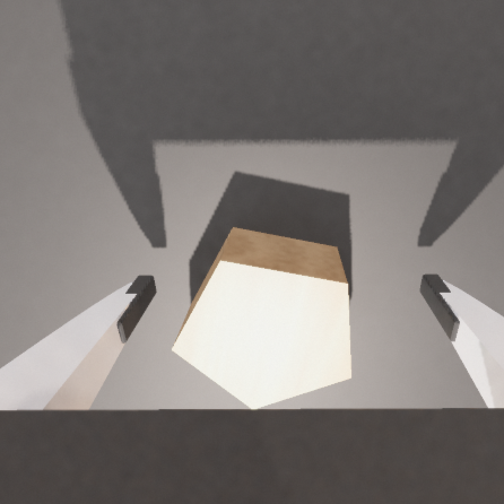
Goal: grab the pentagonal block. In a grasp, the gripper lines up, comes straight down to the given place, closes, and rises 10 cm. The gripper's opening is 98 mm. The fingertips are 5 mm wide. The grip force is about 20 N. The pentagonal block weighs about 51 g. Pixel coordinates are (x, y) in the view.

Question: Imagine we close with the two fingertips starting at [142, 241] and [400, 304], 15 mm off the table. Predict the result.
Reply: It's held firmly, and lifts cleanly.
